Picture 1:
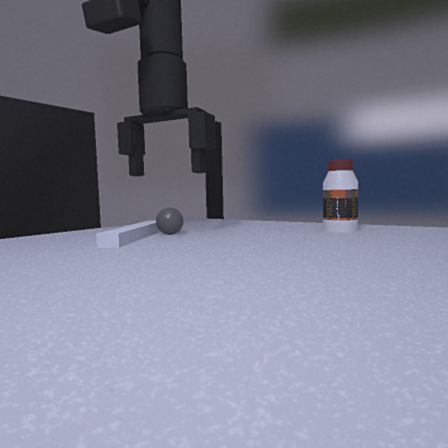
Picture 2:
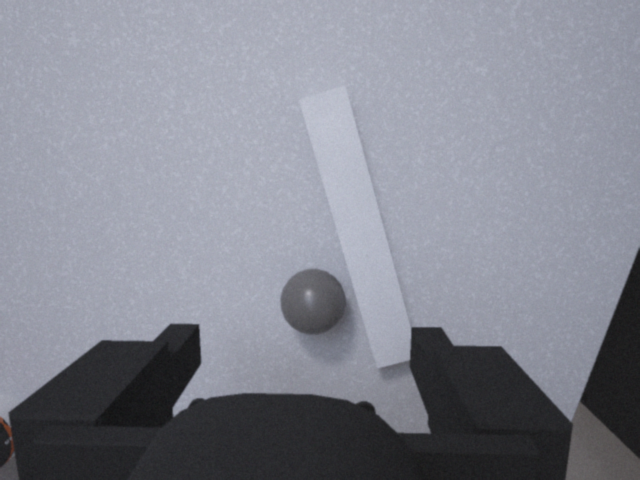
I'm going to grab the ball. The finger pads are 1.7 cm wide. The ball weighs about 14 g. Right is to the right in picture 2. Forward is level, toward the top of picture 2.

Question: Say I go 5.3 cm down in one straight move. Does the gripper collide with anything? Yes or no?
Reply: No
